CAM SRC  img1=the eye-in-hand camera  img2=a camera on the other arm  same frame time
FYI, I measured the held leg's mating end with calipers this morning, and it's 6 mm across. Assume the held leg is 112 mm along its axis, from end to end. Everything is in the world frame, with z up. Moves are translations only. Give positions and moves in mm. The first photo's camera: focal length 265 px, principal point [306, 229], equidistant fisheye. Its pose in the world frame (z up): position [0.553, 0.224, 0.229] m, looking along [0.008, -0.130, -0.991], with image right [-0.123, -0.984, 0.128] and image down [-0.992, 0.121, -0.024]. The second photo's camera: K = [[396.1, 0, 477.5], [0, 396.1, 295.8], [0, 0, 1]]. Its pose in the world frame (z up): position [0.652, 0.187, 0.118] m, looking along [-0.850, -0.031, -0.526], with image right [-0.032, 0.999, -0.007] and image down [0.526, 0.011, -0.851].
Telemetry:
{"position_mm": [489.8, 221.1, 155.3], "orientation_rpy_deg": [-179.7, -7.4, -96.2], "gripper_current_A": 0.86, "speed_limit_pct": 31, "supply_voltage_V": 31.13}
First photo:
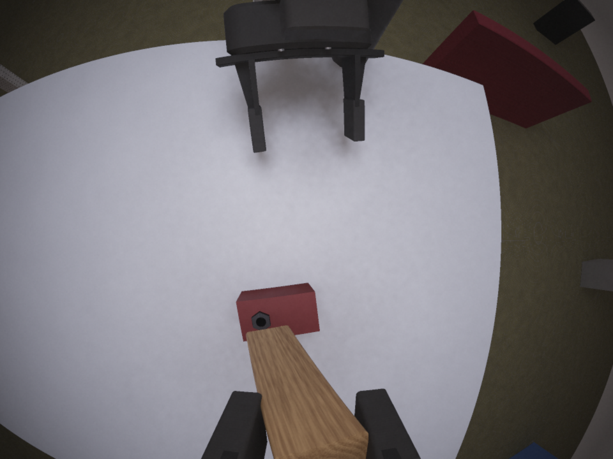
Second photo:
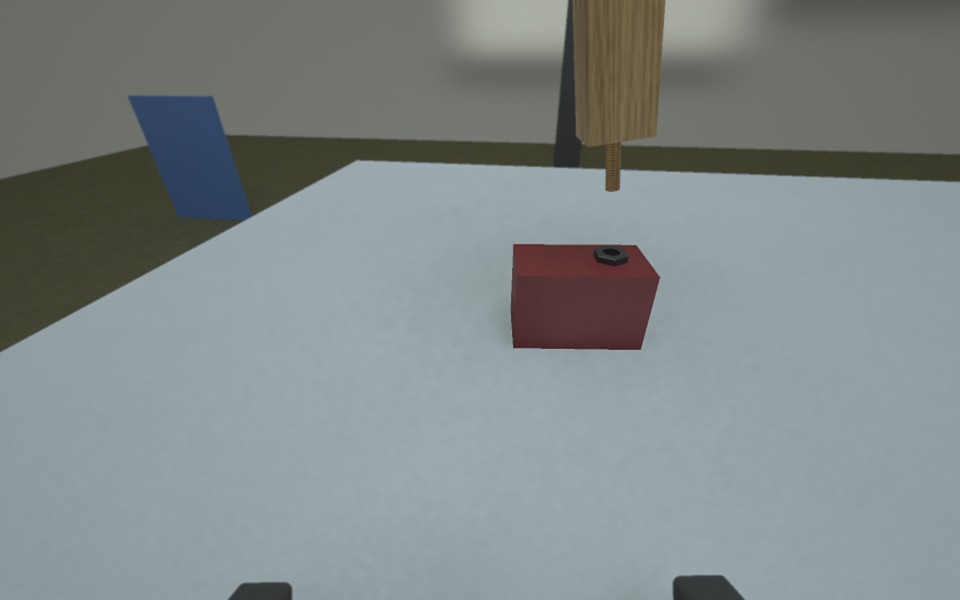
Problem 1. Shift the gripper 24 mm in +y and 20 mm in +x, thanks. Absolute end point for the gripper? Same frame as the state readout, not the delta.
[509.8, 245.1, 155.3]
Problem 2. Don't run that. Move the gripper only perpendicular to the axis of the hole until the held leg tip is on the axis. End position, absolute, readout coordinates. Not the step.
[490.2, 225.1, 155.3]
